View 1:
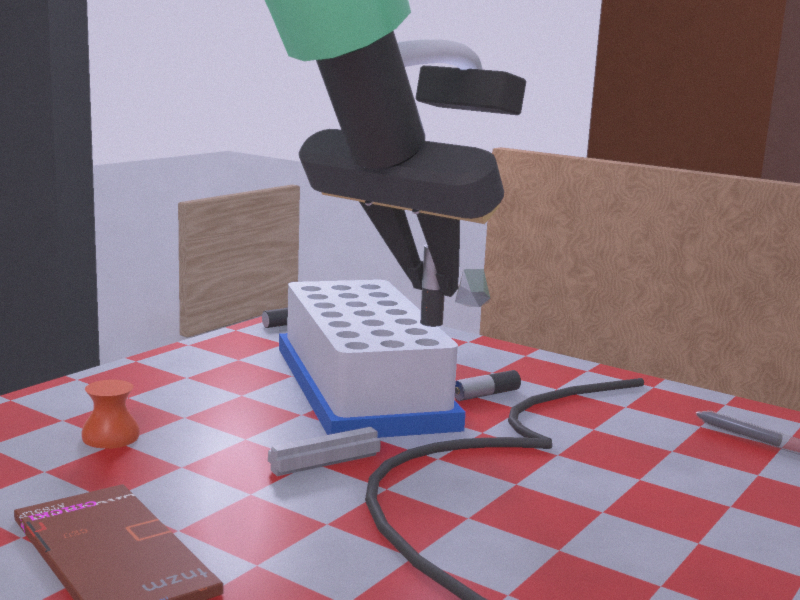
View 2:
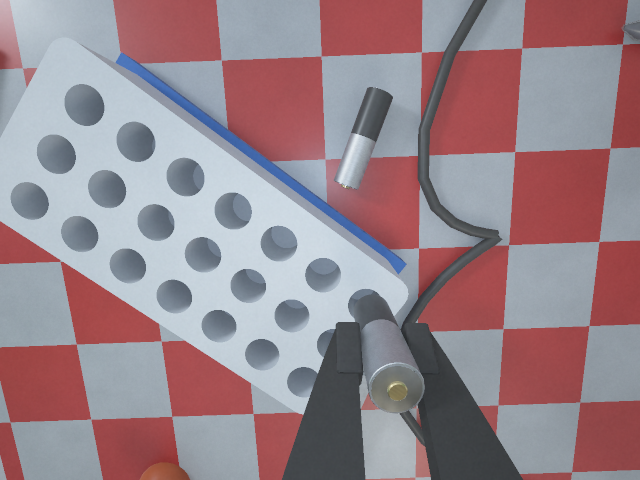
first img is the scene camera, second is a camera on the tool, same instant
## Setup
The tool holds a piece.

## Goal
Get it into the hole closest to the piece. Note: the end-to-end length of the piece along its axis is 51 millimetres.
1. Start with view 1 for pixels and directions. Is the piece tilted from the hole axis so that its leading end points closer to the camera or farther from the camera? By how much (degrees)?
0°
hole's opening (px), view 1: (427,342)
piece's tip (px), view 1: (431,323)
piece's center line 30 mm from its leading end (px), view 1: (434,277)
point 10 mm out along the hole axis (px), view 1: (428,327)
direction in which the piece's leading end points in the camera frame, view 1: [-0.04, 0.96, 0.27]
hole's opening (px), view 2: (365,305)
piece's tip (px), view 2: (371,311)
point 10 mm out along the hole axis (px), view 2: (368,314)
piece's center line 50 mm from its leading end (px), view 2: (396,389)
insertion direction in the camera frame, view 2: [0.00, -0.19, 0.98]
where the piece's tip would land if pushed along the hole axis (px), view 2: (367,300)
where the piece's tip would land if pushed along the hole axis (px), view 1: (430,341)
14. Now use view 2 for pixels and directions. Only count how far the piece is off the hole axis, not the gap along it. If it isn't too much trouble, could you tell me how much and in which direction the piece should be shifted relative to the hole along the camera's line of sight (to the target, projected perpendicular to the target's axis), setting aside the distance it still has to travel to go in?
1.9 mm away from the camera
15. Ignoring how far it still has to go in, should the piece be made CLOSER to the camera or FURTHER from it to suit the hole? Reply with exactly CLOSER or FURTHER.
FURTHER
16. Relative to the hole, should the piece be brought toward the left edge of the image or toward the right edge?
It should be brought toward the left edge.
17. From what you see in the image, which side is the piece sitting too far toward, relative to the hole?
The right
